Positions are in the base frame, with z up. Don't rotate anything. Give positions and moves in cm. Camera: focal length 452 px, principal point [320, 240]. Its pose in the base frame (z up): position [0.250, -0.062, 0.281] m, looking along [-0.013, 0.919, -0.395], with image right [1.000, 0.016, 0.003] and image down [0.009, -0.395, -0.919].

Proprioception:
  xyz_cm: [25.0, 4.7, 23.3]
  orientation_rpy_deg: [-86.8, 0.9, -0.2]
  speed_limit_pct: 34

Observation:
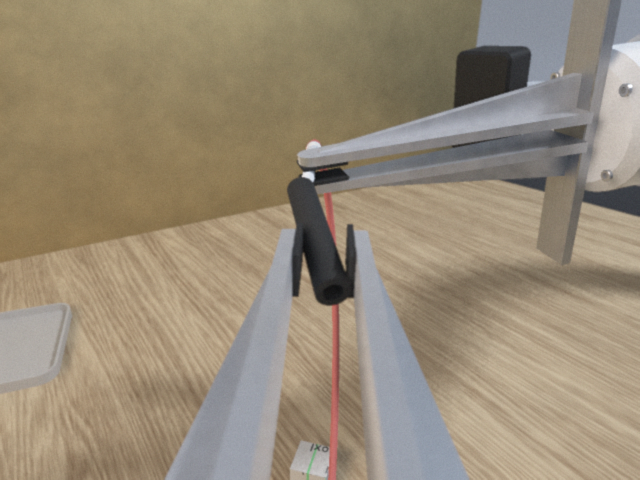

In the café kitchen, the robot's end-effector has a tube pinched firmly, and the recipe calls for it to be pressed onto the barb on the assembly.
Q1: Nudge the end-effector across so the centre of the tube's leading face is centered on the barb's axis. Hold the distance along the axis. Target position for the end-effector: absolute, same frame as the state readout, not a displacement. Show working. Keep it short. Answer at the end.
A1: Now at [25.0, 4.7, 23.3]
Move by [0.0, 0.0, -0.6]
x: 25.0 + 0.0 = 25.0
y: 4.7 + 0.0 = 4.7
z: 23.3 - 0.6 = 22.7
Answer: [25.0, 4.7, 22.7]
